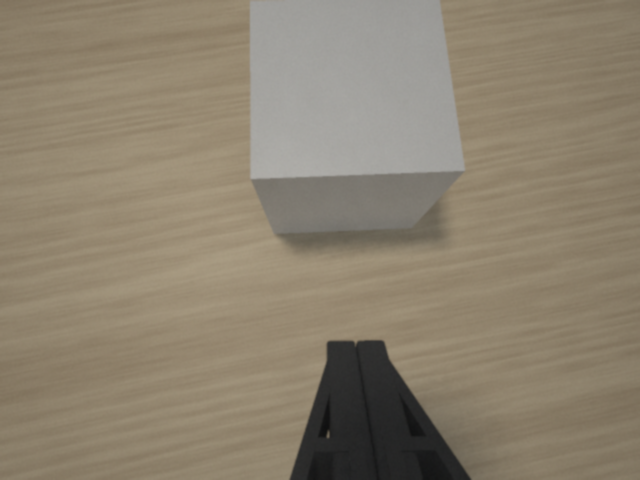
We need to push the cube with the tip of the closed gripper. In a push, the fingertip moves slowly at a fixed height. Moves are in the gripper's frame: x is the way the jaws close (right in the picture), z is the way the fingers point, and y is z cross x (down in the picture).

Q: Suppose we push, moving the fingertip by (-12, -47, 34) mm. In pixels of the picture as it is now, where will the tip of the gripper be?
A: (306, 146)

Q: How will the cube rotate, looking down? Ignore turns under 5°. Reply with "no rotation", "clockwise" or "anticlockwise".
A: clockwise

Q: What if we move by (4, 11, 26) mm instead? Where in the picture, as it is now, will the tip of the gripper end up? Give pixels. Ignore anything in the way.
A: (357, 331)

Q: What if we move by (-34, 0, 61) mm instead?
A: (255, 256)

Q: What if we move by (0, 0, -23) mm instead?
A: (367, 435)

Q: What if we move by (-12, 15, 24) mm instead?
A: (309, 345)

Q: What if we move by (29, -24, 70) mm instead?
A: (411, 190)

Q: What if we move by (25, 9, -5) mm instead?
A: (458, 399)
